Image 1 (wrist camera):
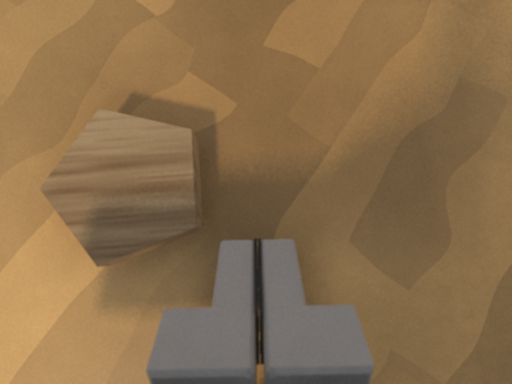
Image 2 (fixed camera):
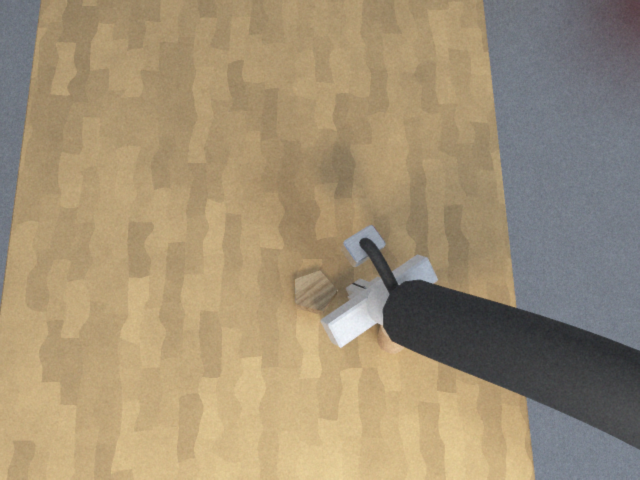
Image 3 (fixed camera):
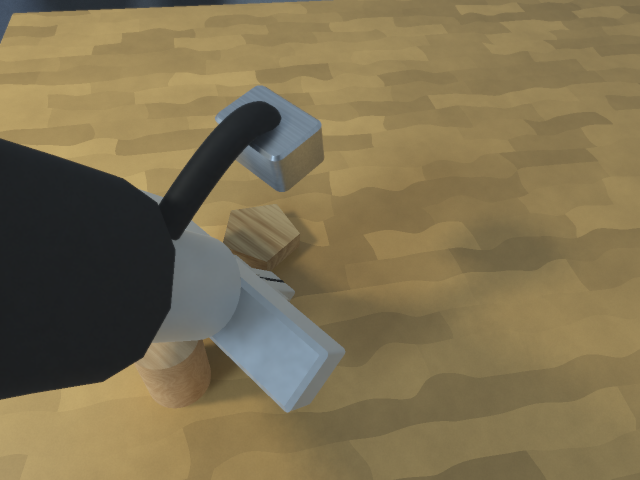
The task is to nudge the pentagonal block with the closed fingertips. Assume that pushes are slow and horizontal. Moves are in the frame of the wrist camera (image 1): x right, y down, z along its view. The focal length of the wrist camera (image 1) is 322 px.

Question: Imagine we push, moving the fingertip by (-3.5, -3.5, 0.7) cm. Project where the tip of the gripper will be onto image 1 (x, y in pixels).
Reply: (159, 160)

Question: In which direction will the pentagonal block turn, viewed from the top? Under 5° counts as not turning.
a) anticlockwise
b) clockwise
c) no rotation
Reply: a

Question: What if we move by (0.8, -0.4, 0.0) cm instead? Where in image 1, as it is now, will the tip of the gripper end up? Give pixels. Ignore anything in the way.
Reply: (281, 250)
